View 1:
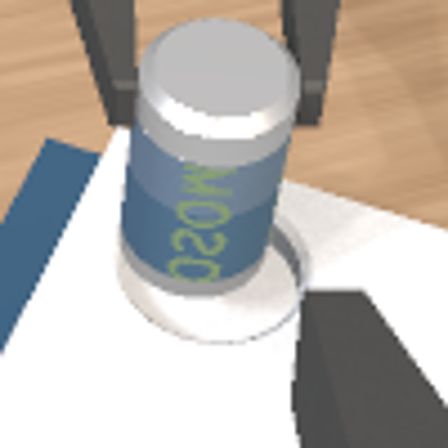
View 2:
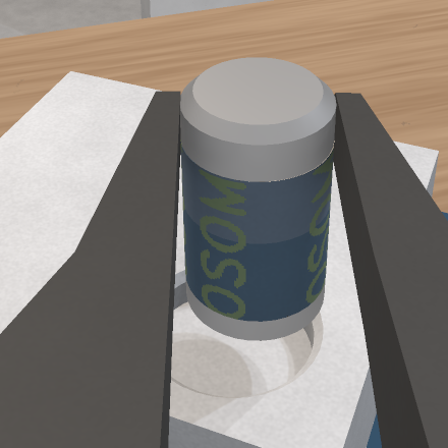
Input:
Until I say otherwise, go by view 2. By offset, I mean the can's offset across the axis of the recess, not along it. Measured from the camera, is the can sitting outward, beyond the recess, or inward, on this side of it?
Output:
Outward
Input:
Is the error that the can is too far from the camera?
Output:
Yes
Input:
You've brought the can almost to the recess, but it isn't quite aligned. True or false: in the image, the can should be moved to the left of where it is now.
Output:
True
